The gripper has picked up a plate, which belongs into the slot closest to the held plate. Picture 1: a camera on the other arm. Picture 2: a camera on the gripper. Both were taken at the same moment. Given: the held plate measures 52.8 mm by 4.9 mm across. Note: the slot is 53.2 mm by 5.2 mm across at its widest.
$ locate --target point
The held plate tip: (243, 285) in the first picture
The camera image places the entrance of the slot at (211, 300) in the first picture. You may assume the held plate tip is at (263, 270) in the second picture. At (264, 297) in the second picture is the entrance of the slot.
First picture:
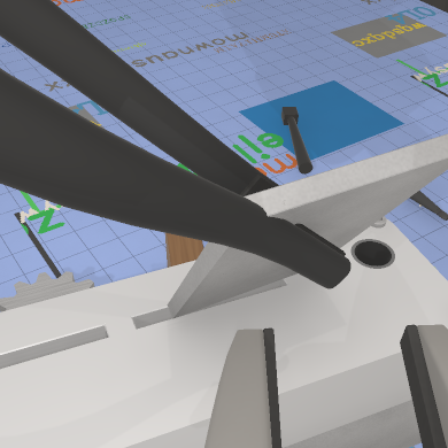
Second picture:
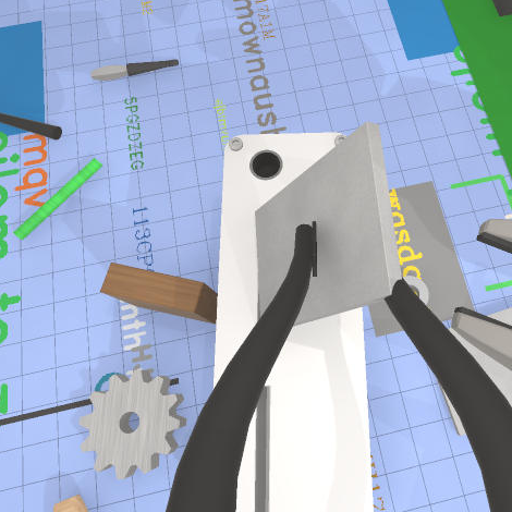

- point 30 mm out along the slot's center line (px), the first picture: (212, 229)
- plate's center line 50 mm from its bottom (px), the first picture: (297, 234)
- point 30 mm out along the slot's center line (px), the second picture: (254, 283)
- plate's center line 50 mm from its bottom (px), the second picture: (322, 237)
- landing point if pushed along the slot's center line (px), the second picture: (263, 271)
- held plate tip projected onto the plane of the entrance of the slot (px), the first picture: (242, 289)
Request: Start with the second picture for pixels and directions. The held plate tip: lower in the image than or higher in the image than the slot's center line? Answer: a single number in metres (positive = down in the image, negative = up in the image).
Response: -0.0114
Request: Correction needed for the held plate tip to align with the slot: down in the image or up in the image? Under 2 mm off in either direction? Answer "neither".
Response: down
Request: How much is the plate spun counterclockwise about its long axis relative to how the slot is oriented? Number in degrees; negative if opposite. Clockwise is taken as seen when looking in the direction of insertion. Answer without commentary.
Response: 4
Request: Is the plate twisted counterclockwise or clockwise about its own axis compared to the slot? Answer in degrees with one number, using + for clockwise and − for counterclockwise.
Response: -4
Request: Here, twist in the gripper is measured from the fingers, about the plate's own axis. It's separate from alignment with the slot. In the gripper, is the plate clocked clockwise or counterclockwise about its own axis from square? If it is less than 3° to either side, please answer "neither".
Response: counterclockwise
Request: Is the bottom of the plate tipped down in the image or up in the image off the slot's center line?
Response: down
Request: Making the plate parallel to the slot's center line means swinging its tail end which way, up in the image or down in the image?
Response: down
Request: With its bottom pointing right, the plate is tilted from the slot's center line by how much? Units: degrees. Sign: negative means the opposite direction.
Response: -31
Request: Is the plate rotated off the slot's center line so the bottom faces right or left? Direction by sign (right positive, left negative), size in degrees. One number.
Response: -31
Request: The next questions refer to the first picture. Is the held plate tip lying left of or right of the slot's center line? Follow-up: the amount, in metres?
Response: right, 0.0101 m
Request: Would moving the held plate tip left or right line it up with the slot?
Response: left
